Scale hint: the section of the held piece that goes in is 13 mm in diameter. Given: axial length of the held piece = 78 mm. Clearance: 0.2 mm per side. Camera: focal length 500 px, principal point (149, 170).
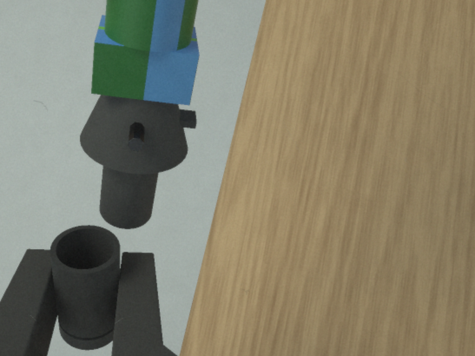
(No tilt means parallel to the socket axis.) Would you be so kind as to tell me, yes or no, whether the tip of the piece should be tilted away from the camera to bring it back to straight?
No

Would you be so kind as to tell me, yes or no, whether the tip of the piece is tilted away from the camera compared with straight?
Yes

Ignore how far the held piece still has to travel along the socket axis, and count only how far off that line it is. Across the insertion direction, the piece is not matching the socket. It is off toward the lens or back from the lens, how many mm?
Back from the lens, 11 mm.

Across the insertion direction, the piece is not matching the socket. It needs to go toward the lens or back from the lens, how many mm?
Toward the lens, 11 mm.

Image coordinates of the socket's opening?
(85, 248)

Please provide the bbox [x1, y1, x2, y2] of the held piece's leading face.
[100, 196, 150, 229]

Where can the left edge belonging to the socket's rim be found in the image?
(55, 249)

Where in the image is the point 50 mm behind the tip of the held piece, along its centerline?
(150, 13)

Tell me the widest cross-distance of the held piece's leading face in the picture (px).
50 px

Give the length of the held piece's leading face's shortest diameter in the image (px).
33 px

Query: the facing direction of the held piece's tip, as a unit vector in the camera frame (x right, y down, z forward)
[-0.12, 0.80, 0.58]

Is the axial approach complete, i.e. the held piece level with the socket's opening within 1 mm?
Yes

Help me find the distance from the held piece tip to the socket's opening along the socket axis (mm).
1 mm

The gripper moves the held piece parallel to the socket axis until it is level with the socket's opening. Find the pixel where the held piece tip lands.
(125, 214)
